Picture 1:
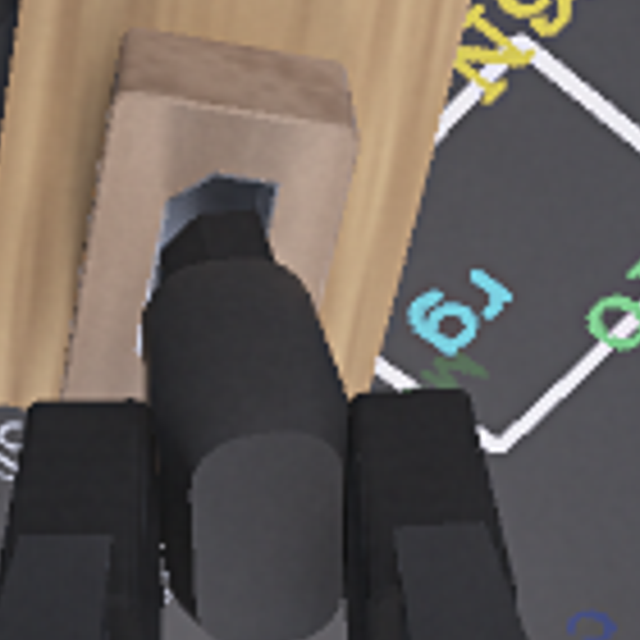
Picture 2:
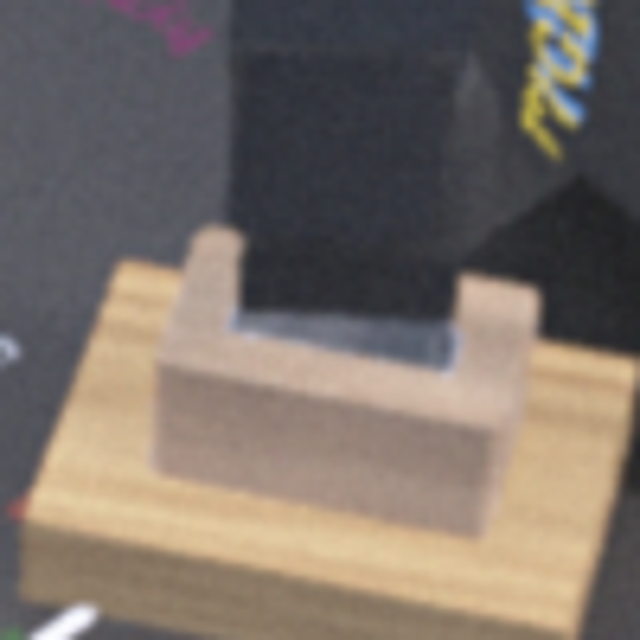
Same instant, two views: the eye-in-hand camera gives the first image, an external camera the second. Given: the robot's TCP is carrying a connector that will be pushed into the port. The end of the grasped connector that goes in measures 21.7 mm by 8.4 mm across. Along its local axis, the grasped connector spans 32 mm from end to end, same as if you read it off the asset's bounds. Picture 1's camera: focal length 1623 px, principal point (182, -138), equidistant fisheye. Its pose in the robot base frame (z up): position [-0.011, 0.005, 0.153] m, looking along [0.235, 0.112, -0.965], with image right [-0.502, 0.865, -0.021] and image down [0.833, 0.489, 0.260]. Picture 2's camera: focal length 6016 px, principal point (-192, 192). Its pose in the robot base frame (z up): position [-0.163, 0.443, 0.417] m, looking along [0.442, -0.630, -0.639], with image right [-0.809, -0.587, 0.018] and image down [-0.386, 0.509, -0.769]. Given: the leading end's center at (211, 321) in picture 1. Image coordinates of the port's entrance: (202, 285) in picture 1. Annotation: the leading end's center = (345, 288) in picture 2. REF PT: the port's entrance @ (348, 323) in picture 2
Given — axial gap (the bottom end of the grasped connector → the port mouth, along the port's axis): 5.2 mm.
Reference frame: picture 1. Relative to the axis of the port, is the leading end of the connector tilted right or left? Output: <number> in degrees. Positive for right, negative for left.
-7.6
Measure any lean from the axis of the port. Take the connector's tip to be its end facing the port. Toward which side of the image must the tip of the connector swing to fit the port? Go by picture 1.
Right
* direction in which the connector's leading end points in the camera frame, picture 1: [-0.11, -0.25, 0.96]
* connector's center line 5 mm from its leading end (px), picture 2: (349, 254)
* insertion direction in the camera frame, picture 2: [-0.02, 0.77, 0.64]
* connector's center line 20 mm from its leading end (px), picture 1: (244, 453)
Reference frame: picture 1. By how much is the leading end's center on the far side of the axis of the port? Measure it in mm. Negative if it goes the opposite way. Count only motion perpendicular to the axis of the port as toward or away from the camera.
+1
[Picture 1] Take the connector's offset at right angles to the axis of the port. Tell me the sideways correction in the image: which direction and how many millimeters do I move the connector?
Left, 1 mm
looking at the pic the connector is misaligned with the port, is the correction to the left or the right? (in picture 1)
to the left
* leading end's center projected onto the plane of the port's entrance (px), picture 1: (211, 292)
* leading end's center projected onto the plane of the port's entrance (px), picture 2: (341, 327)
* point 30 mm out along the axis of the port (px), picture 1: (198, 487)
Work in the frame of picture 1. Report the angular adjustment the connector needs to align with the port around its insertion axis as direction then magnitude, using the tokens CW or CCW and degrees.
CW 12.3
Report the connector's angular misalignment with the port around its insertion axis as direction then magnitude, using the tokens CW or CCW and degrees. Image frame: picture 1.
CCW 12.3
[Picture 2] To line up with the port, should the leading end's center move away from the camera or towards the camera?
away
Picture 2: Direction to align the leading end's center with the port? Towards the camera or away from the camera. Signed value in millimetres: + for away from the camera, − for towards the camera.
+1
